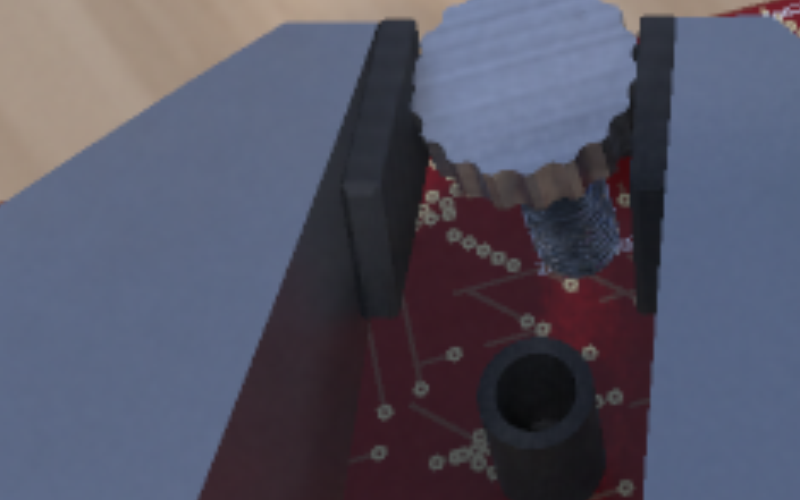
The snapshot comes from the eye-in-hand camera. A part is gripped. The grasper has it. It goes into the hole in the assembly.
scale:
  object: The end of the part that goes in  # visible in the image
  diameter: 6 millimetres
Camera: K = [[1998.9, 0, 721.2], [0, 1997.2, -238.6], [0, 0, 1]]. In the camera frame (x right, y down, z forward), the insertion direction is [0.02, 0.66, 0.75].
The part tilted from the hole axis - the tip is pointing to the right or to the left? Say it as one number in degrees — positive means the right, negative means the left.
4.4

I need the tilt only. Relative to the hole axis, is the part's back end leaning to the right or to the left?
left

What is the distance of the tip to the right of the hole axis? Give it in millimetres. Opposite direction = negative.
5.2

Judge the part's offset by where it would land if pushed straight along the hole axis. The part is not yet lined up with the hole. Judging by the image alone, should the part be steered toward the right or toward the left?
Toward the left

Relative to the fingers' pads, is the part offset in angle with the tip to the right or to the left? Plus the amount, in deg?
right, 4.4°

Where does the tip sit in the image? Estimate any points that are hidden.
[579, 241]

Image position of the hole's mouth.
[535, 392]

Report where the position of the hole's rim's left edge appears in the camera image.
[495, 401]

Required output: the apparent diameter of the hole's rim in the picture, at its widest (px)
83 px

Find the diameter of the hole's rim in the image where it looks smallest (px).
76 px

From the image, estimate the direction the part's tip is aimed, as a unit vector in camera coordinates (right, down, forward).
[0.10, 0.65, 0.75]

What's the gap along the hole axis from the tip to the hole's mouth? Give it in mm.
22.6 mm

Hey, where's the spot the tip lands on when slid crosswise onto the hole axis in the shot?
[505, 254]

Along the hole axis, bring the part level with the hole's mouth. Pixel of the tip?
[601, 380]
